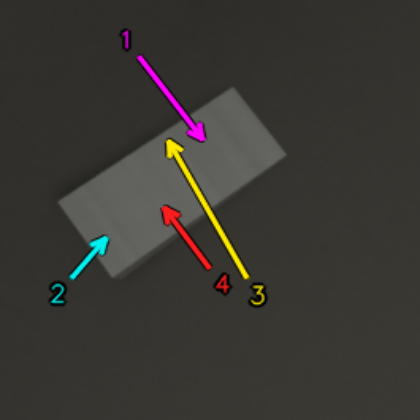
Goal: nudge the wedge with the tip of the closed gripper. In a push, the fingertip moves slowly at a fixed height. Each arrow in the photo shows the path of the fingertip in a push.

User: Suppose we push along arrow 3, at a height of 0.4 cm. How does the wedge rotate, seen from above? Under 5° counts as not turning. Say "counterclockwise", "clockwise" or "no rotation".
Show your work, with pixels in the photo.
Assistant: The push goes from [246, 276] to [169, 141].
In the photo, it goes mostly up.
The center of mass is at [156, 194].
The push's line passes right of the center of mass.
Pushing up, right of the center of mass, turns it counterclockwise.
Answer: counterclockwise
